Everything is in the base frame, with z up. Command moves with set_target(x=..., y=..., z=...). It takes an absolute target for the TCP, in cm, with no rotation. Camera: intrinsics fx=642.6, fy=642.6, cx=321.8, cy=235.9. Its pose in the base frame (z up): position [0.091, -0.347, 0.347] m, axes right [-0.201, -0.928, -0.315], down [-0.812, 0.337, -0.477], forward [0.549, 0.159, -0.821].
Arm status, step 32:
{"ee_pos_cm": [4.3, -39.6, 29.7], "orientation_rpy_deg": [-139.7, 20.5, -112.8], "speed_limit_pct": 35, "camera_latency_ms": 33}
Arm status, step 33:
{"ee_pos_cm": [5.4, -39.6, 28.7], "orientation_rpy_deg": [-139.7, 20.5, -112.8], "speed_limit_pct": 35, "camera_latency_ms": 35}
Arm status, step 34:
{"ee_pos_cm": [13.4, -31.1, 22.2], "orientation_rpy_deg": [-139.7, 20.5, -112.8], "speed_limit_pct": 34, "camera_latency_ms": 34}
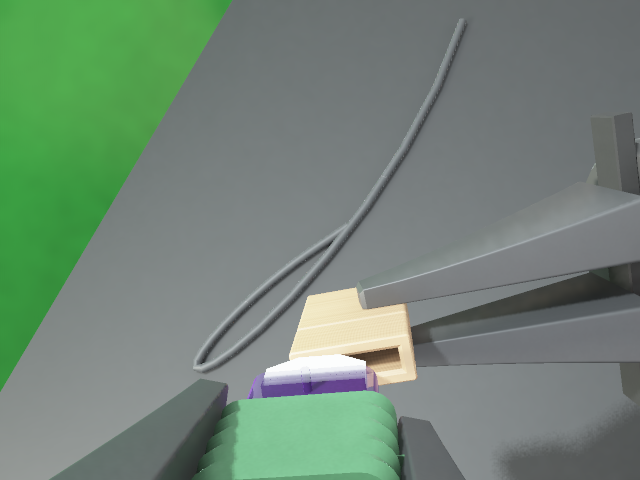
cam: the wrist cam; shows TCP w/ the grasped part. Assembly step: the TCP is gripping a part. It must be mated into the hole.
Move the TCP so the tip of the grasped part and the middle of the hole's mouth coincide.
set_target(x=13.1, y=-31.8, z=21.9)
